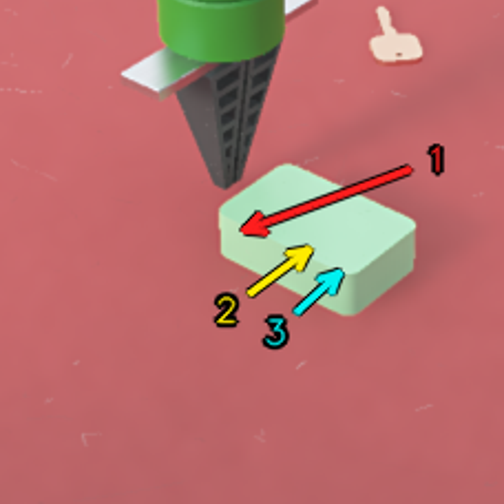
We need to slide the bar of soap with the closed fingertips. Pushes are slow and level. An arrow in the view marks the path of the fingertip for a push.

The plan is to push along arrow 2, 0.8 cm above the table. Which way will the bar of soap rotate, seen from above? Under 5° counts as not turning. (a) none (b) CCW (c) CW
a
